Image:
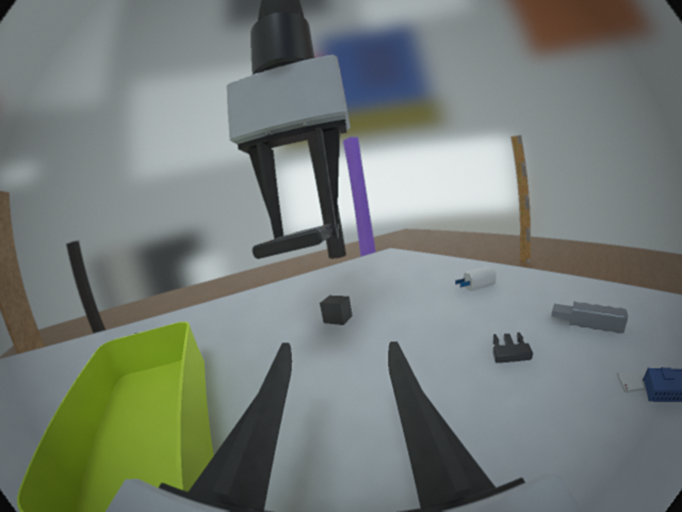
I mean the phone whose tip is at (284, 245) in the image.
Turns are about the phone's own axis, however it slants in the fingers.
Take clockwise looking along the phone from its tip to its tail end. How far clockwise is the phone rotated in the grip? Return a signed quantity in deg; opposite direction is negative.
-4.6

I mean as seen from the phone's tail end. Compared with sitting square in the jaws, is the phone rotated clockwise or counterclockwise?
Clockwise

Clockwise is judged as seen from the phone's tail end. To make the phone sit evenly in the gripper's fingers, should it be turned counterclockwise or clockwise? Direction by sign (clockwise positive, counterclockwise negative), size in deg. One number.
-4.6

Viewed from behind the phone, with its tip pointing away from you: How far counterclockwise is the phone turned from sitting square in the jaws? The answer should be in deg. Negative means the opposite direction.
-4.6
